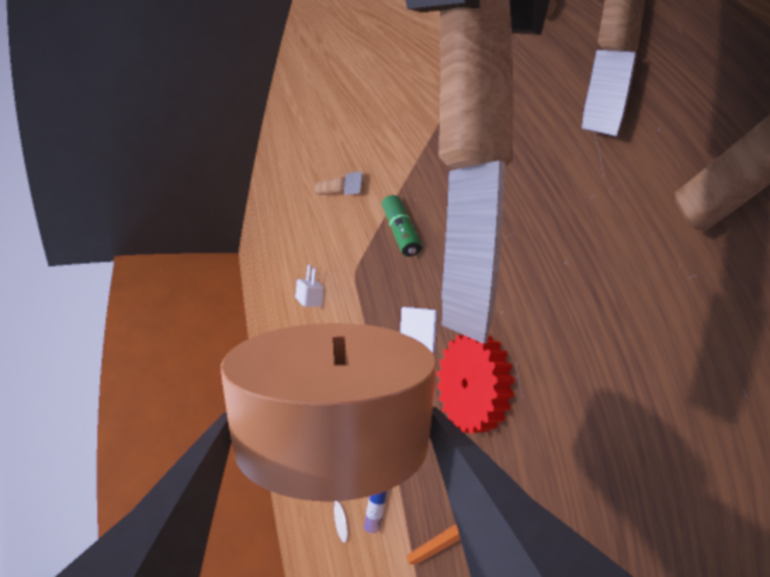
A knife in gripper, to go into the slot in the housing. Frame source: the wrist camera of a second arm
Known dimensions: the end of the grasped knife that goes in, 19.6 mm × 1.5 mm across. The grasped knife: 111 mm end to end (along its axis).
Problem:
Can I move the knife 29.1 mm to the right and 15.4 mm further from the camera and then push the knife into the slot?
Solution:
Not yet. That move goes the wrong way. Tilt the knife's back end 2 deg to the left and 7 deg nearer to the camera, pivoting on its leading end. Roll it 13 deg clockwise, as seen from its back end. Shift the knife 29.1 mm to the left and 15.4 mm further from the camera. Then push it straight in.
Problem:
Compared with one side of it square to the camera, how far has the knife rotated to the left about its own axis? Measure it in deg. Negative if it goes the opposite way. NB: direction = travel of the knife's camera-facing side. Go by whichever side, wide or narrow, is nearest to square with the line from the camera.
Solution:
-32
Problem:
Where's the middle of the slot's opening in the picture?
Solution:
(340, 349)
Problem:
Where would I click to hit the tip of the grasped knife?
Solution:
(462, 333)
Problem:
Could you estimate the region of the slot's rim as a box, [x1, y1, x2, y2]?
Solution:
[332, 336, 349, 365]
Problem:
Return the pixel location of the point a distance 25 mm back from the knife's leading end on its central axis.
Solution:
(472, 218)
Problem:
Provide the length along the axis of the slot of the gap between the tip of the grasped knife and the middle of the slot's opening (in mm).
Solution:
10.9
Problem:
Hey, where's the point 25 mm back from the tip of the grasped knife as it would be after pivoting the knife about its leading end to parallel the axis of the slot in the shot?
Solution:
(470, 218)
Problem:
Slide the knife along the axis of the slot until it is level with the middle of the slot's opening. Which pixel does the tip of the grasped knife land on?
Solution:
(458, 379)
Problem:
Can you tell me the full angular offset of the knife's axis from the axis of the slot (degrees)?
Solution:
7
